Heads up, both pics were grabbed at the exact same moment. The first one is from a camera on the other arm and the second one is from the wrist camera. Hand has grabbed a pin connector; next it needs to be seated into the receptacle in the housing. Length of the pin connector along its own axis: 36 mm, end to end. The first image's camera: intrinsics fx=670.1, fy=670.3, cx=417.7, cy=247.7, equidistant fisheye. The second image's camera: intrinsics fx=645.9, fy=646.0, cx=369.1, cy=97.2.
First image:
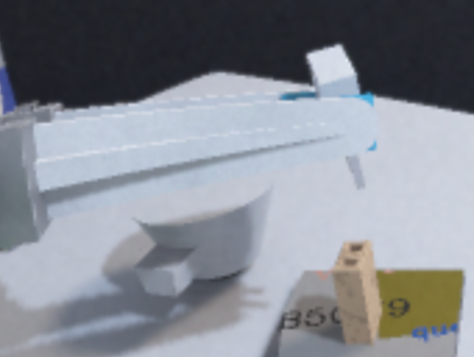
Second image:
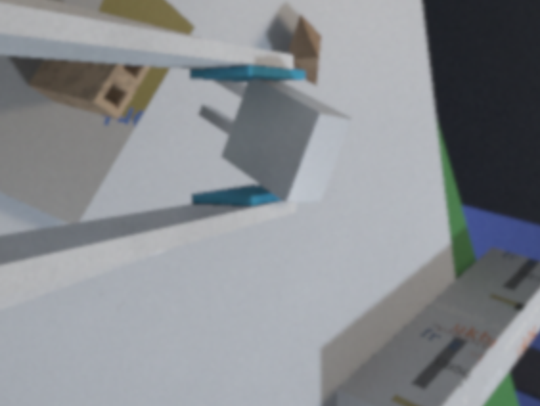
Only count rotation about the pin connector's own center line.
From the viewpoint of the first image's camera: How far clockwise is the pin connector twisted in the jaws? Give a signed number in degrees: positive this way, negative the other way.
+9
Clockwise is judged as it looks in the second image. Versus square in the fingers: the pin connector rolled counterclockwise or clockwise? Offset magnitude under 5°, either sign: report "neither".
clockwise
